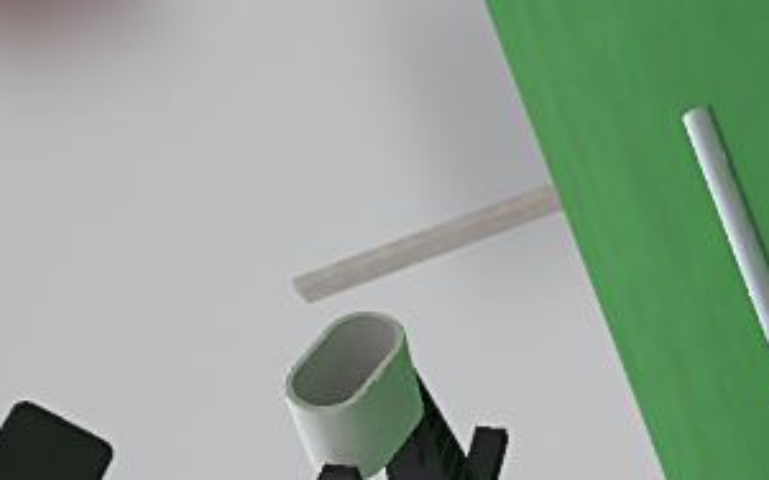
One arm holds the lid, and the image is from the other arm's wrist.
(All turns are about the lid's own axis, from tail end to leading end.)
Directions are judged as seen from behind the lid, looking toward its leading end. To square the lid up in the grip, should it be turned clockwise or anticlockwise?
Clockwise
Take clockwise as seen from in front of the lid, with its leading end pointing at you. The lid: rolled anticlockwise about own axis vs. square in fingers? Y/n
No
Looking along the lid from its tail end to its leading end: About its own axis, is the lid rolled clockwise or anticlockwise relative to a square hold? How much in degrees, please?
Anticlockwise, 19°
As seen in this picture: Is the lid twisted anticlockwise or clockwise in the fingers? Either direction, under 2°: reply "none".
Clockwise
